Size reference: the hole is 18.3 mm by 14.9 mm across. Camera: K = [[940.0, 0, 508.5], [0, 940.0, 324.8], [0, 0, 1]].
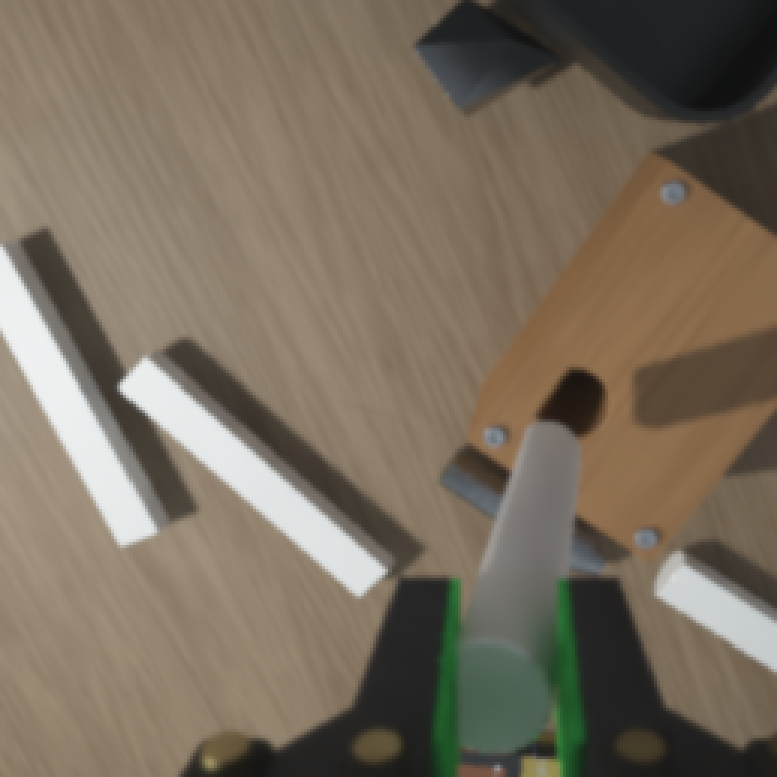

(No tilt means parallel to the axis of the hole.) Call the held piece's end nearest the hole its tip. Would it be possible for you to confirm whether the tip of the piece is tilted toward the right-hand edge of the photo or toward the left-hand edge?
It is tilted toward the right-hand edge.

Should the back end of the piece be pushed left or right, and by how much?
Right, 3.3°

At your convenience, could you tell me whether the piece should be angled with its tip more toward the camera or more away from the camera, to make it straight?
Toward

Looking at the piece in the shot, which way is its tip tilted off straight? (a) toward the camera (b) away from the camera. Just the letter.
b

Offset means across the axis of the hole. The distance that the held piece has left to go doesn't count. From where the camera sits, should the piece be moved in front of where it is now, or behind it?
in front

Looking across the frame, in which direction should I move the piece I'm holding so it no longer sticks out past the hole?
To the right.

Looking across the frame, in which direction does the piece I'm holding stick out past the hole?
To the left.

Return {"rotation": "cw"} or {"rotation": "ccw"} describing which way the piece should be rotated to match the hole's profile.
{"rotation": "cw"}

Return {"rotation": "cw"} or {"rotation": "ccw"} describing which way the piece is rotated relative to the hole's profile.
{"rotation": "ccw"}
